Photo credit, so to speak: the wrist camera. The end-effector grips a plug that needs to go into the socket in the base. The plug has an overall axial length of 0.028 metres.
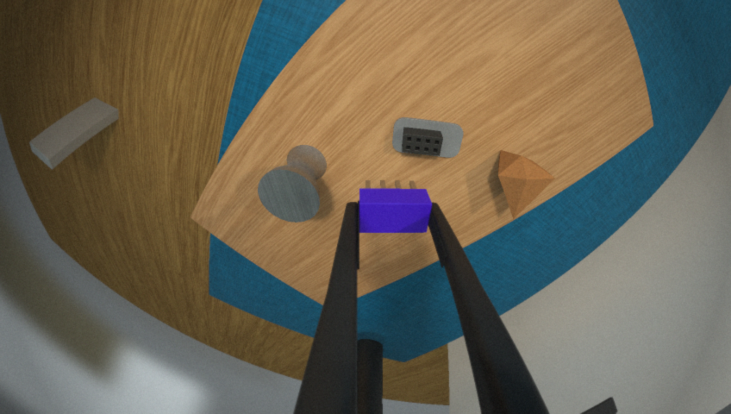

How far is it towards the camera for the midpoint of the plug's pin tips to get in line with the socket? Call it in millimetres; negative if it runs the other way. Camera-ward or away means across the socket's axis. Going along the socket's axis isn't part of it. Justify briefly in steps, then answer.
Leading end at (389, 188), socket at (422, 145)
Gap along the axis ≈ 87.8 mm
Pushed straight in, it lands at (392, 127)
Its miss has a component of 19.5 px closer to the camera
Scale that way ≈ 1.08 px/mm
Offset = 19.5 / 1.08 = 18.1 mm
Final answer: -18.1

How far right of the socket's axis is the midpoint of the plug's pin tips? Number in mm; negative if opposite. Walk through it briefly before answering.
Leading end at (389, 188), socket at (422, 145)
Gap along the axis ≈ 87.8 mm
Pushed straight in, it lands at (392, 127)
Its miss has a component of 28.6 px left
Scale that way ≈ 1.19 px/mm
Offset = 28.6 / 1.19 = 24.0 mm
Final answer: -24.0

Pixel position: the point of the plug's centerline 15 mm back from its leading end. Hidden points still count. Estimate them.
(392, 203)

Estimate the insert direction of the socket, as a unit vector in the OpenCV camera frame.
[0.11, -0.65, 0.75]

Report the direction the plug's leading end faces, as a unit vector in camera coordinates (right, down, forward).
[-0.01, -0.57, 0.82]
